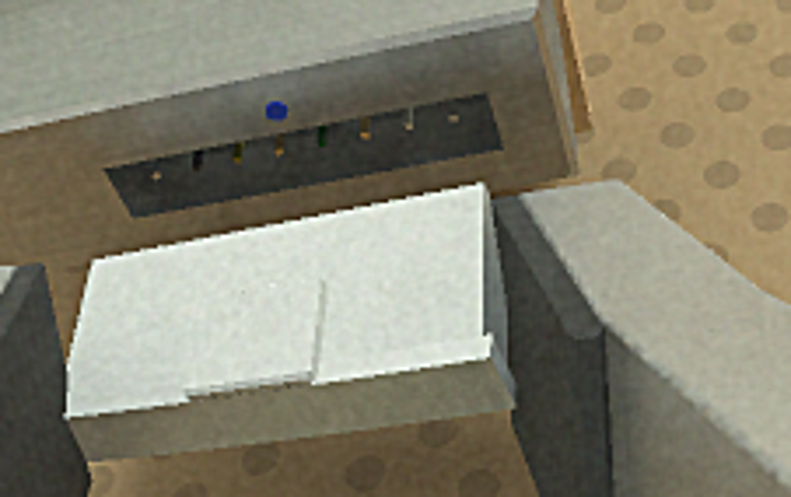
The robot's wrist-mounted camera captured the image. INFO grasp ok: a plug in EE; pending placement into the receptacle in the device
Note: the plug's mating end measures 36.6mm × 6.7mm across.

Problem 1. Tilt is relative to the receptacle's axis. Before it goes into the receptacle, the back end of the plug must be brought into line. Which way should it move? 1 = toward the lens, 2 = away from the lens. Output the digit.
1
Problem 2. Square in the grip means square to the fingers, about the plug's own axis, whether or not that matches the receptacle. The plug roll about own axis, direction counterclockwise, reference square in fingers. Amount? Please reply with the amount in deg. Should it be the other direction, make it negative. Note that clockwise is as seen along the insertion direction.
17
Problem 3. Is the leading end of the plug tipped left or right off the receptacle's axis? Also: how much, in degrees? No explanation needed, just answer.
Right, 2°
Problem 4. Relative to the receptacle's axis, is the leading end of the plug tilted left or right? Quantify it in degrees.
Right, 2°
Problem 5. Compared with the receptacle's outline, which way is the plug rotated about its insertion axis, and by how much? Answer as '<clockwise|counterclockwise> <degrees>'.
counterclockwise 5
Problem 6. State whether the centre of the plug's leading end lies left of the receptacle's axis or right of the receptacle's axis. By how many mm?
0.0 mm
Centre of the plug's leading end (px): (292, 245)
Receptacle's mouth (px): (299, 159)
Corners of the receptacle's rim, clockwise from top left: (102, 169), (487, 92), (504, 149), (132, 218)
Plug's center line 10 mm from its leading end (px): (279, 340)
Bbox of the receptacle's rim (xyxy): [102, 92, 504, 218]
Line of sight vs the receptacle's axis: 45°
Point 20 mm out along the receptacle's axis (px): (284, 330)
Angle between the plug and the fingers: 35°
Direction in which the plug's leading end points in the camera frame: [0.11, -0.74, 0.66]
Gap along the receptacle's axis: 10.7 mm
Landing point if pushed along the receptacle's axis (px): (299, 158)
